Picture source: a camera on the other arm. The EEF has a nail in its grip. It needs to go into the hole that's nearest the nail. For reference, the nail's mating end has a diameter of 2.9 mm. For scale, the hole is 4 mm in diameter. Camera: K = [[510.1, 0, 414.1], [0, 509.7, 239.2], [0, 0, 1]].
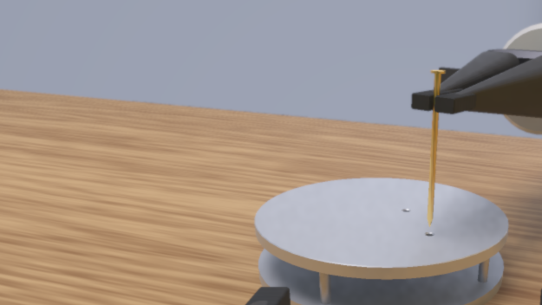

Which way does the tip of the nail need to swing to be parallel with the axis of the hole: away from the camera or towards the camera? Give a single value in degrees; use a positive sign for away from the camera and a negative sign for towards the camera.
0.0
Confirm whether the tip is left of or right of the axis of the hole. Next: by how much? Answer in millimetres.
0 mm
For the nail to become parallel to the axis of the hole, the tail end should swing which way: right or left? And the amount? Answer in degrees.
0.0°
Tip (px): [429, 226]
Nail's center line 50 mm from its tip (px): [435, 123]
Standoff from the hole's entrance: 4 mm
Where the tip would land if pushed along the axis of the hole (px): [429, 234]
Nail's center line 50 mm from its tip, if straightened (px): [435, 123]
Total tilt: 0.0°
